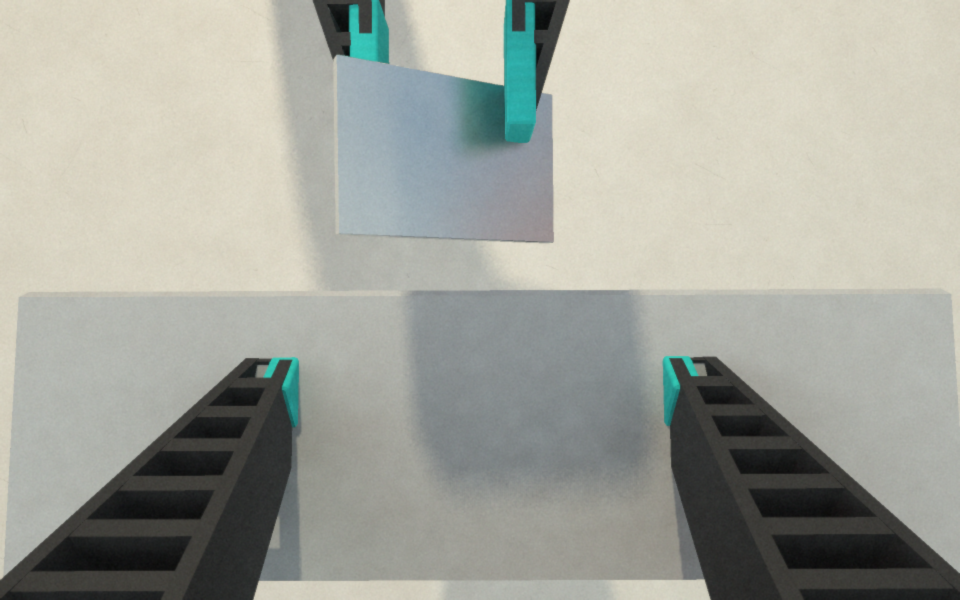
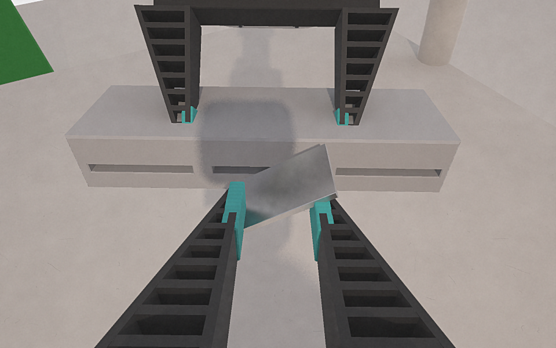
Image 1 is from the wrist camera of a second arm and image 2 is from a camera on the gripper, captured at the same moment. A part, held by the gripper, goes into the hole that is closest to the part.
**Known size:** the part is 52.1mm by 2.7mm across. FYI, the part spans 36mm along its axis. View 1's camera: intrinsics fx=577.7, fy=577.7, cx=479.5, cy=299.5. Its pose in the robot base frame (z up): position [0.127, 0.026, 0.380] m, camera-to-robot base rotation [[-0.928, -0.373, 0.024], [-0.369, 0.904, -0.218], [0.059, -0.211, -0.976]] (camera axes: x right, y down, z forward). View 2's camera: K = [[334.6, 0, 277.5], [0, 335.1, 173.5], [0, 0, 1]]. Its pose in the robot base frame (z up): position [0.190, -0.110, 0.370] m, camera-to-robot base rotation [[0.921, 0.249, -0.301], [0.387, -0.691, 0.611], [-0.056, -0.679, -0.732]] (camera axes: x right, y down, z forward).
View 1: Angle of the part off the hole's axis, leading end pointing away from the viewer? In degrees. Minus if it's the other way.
+5

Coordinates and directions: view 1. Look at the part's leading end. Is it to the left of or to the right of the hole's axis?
left

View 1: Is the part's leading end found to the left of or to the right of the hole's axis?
left

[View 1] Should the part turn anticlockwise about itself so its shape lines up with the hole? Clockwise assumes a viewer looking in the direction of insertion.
no

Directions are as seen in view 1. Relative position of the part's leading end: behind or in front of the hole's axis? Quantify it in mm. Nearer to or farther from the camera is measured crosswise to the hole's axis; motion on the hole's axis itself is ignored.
in front, 12 mm

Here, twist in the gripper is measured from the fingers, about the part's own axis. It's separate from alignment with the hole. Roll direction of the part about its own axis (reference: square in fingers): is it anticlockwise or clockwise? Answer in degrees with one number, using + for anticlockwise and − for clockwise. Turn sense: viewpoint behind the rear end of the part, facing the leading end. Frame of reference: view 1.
+28

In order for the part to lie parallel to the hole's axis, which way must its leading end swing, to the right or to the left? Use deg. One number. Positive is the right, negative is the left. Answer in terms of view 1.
-1

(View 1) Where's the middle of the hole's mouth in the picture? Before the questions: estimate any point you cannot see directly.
(480, 297)

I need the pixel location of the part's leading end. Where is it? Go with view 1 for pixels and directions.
(454, 239)

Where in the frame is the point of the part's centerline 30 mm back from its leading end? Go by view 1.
(452, 104)

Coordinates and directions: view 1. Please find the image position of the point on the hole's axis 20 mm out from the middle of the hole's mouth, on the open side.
(480, 215)

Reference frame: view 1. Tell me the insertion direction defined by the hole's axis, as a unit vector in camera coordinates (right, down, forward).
[0.00, 1.00, -0.07]

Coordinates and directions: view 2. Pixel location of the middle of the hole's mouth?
(264, 171)

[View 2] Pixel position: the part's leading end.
(274, 167)

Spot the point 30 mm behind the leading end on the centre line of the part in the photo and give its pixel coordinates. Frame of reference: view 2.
(273, 209)

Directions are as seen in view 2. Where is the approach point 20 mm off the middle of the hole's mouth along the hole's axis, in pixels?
(262, 197)

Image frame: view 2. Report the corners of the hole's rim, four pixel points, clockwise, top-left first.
(211, 166), (316, 168), (316, 175), (212, 173)

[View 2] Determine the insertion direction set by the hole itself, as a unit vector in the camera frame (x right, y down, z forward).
[0.02, -0.63, 0.77]

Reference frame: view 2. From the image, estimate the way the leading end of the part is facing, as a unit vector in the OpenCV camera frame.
[0.01, -0.57, 0.82]

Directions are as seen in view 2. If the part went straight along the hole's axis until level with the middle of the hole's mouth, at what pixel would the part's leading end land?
(275, 152)

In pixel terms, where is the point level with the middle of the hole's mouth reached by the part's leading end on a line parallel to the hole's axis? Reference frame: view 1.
(454, 293)

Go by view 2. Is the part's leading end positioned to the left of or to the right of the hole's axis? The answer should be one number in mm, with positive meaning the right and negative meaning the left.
+5

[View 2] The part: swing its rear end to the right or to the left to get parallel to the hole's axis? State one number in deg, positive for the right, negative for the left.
0
